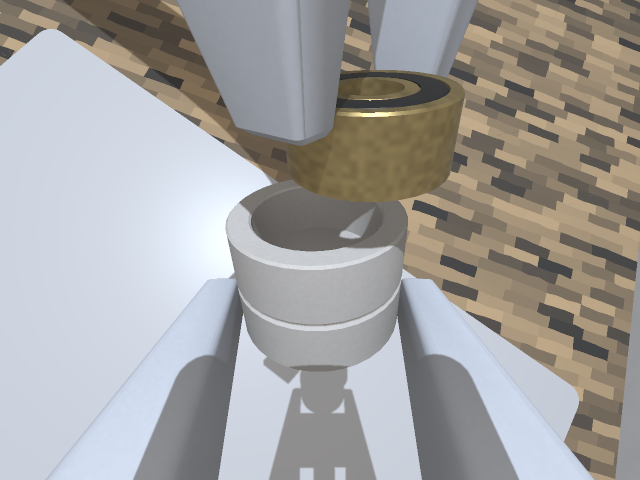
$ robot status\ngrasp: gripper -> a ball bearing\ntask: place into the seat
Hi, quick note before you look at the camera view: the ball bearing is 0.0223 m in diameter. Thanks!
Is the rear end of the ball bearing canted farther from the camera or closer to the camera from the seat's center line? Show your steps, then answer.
Leading end at (367, 162)
10 mm back along its center line: (370, 86)
If it were straight, that would be at (370, 86)
The difference has a component of 0.6 px closer to the camera
At about 1.66 px/mm, that's 0.6 / 1.66 = 0.4 mm
Its rear end leans asin(0.4 / 10) = 2° that way, so its leading end points farther from the camera
Answer: closer
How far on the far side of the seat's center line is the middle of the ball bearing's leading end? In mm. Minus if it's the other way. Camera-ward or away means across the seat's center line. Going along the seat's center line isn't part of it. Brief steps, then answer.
Leading end at (367, 162), seat at (316, 212)
Gap along the axis ≈ 11.0 mm
Pushed straight in, it lands at (364, 229)
Its miss has a component of 17.6 px closer to the camera
Scale that way ≈ 3.08 px/mm
Offset = 17.6 / 3.08 = 5.7 mm
Answer: -5.7
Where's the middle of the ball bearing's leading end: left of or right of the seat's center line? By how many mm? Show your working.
Leading end at (367, 162), seat at (316, 212)
Gap along the axis ≈ 11.0 mm
Pushed straight in, it lands at (364, 229)
Its miss has a component of 48.1 px right
Scale that way ≈ 6.08 px/mm
Offset = 48.1 / 6.08 = 7.9 mm
Answer: right, 7.9 mm
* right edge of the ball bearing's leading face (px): (448, 160)
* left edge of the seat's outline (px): (251, 212)
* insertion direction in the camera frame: [0.03, 0.83, 0.55]
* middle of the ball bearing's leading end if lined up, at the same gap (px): (313, 149)
